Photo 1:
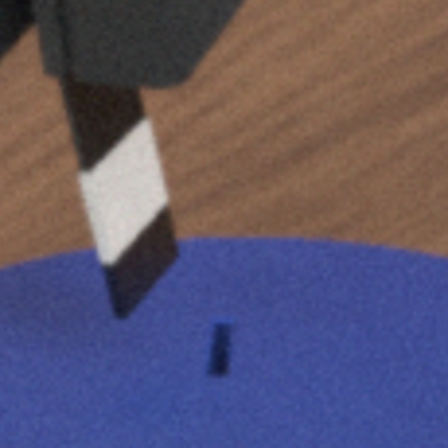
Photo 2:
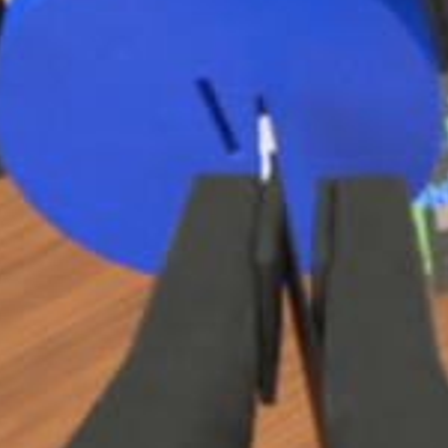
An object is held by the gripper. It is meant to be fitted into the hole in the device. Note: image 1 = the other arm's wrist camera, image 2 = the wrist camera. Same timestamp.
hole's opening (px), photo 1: (219, 345)
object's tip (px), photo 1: (149, 286)
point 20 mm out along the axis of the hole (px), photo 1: (212, 46)
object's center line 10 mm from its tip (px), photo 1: (114, 144)
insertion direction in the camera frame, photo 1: [0.00, 0.91, 0.41]
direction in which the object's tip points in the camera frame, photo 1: [0.18, 0.87, 0.47]
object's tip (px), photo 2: (261, 138)
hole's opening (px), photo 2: (219, 119)
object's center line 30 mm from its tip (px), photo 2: (302, 324)
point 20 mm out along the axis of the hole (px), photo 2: (210, 251)
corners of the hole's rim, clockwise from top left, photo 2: (196, 82), (207, 79), (241, 154), (231, 156)
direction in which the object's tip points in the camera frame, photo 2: [-0.18, -0.65, 0.74]
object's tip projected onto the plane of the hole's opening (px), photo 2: (262, 114)
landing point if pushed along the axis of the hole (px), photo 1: (151, 342)

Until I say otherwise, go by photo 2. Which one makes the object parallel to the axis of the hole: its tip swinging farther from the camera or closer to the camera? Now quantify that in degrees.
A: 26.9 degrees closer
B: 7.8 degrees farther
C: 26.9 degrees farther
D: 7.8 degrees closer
D

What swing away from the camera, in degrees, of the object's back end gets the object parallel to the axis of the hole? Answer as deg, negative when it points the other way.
7.8

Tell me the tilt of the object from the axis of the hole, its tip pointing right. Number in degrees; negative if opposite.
-8.0

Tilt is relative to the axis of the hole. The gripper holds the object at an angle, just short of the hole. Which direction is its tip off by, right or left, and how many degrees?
Left, 8.0 degrees

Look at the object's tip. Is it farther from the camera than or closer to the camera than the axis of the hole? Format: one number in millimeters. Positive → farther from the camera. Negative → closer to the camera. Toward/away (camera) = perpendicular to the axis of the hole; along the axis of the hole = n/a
-1.1

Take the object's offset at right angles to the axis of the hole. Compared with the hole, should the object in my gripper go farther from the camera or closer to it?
It should go farther from the camera.

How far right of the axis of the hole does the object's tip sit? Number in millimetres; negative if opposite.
4.6

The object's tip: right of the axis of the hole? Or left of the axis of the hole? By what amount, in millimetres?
right, 4.6 mm

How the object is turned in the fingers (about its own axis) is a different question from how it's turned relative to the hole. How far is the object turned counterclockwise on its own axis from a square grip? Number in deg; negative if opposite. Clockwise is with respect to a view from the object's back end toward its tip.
0.9

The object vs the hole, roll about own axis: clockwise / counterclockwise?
clockwise

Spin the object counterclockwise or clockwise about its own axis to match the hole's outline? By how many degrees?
counterclockwise, 16.0 degrees
